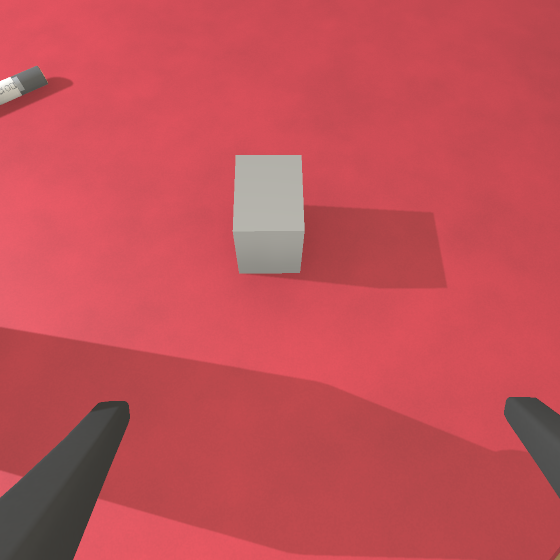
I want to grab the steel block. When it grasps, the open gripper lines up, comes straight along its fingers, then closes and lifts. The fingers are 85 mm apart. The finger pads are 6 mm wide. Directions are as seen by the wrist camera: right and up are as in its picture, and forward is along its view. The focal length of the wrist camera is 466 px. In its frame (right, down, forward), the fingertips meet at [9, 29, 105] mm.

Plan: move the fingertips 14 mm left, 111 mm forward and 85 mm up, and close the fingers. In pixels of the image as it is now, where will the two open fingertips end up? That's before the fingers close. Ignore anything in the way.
[176, 159] and [359, 159]

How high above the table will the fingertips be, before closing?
24 mm

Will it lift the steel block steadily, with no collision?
Yes

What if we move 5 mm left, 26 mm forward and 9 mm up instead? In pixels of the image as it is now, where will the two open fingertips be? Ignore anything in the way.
[142, 352] and [443, 349]

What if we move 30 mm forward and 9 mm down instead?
[163, 411] and [454, 408]

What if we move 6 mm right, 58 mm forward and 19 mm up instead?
[201, 308] and [443, 307]

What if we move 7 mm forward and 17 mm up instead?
[138, 330] and [491, 327]

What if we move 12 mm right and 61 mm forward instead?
[218, 362] and [456, 360]

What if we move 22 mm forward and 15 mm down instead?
[157, 441] and [467, 437]

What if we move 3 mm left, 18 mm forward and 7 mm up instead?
[141, 366] and [462, 363]
